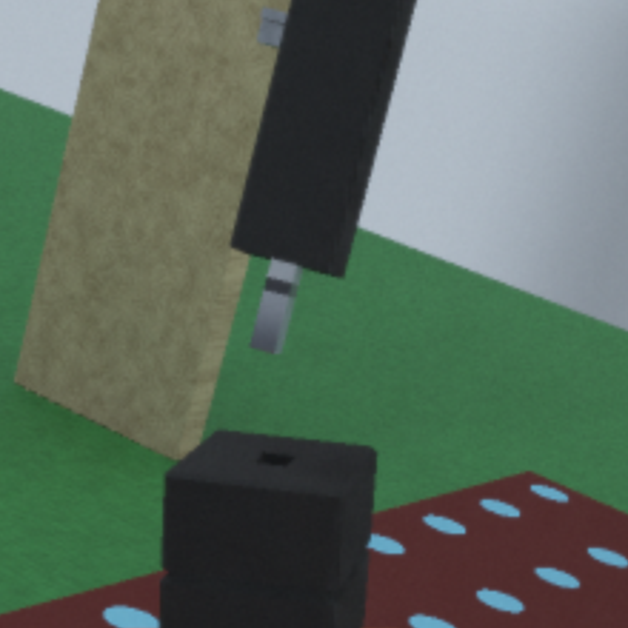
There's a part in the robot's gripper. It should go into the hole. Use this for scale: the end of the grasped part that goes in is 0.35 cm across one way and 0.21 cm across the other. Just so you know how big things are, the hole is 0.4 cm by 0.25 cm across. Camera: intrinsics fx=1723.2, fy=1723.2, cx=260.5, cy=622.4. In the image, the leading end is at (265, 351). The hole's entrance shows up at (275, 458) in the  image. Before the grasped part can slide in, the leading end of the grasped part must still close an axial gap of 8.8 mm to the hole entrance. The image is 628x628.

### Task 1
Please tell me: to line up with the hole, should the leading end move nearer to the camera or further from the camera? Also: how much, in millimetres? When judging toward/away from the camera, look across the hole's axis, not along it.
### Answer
Further, 0.2 mm

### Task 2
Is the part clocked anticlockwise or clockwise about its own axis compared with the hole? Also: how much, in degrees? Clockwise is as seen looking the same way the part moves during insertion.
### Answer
Can't tell exactly from this view: somewhere between 6.0 deg clockwise and 25.0 deg anticlockwise. I'd look again from closer, or from another side.

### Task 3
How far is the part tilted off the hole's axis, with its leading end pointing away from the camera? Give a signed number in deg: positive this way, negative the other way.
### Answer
-9.4

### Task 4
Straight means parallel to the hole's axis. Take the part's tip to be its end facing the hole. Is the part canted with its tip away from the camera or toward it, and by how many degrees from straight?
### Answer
Tip toward the camera, 9.4°

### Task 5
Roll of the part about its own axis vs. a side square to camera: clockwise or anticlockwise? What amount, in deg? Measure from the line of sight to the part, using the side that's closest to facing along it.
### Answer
Unclear from this view: somewhere between 30.0 deg clockwise and 0.0 deg. I'd look again from closer, or from another side.

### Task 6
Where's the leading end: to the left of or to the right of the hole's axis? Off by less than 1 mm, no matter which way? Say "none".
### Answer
Left

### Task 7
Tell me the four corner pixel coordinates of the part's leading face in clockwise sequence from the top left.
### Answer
(249, 347), (256, 348), (281, 354), (274, 353)

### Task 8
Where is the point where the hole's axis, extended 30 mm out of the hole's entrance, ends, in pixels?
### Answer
(297, 72)

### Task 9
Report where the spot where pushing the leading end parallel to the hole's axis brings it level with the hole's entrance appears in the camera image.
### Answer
(259, 457)

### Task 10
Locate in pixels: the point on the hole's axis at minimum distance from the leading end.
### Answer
(281, 351)
